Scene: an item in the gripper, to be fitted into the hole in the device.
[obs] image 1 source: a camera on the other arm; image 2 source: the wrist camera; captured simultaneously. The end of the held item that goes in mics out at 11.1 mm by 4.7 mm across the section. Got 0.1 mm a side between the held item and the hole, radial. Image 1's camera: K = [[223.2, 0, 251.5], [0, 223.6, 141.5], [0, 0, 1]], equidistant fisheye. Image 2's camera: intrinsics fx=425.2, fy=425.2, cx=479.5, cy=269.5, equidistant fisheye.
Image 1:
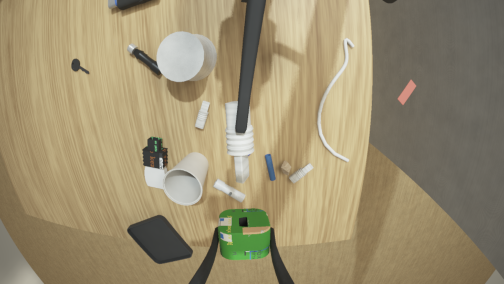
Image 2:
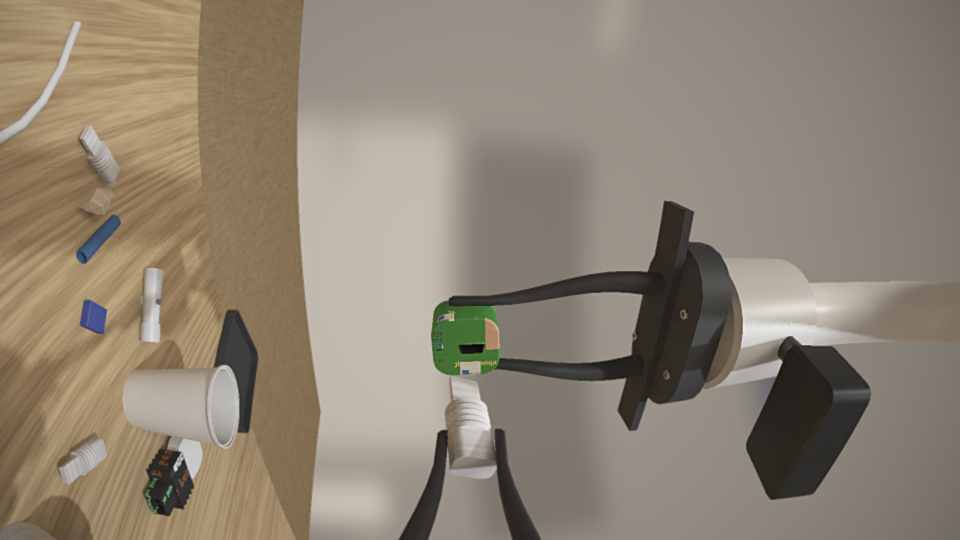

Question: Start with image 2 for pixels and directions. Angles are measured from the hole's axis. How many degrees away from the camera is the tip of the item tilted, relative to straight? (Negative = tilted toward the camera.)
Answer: -3°
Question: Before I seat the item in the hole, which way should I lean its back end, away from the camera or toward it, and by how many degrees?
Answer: Toward the camera, by 3 degrees.
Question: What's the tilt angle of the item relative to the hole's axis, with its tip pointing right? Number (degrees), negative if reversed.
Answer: -4
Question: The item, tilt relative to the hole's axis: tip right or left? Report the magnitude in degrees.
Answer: 4° left
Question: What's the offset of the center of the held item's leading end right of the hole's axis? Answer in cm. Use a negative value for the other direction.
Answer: -0.44
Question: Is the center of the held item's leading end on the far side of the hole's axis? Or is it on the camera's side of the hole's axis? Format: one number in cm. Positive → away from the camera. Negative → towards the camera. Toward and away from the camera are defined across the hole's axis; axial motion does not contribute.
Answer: -0.02
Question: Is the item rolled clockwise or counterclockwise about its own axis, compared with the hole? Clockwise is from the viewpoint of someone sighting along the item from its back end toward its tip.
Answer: Clockwise
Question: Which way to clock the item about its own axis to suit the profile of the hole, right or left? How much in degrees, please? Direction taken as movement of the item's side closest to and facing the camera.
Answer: 21° left
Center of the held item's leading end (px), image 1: (242, 179)
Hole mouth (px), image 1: (243, 221)
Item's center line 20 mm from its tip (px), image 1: (240, 143)
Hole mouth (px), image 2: (471, 349)
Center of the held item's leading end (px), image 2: (461, 383)
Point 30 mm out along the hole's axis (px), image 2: (473, 392)
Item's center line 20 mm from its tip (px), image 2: (467, 420)
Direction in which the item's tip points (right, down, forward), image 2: [-0.12, -0.42, 0.90]
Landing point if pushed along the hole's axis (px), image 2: (461, 348)
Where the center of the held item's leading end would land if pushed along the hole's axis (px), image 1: (243, 218)
